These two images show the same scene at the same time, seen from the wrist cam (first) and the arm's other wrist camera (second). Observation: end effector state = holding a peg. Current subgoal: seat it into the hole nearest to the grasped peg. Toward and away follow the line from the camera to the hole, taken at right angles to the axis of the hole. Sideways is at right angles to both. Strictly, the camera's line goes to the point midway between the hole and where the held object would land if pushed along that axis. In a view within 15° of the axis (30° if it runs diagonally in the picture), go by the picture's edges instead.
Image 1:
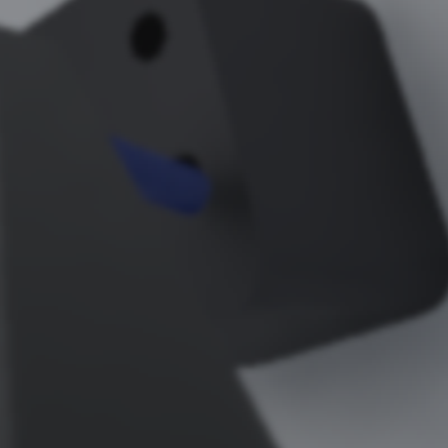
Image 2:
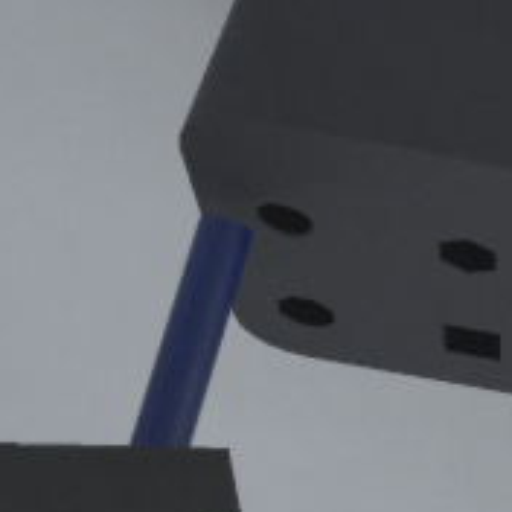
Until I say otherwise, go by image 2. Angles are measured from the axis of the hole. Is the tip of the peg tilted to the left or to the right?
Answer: The tip is tilted to the left.

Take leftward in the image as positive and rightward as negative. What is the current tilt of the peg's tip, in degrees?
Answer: 3.0°

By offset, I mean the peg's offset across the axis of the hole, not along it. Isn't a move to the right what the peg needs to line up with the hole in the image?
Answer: Yes

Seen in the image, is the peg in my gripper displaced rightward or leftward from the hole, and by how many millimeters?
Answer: Leftward, 4.5 mm

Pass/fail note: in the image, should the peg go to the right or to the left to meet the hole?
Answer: To the right

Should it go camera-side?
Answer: No.

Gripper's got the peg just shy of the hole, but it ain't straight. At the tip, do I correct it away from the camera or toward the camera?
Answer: Away
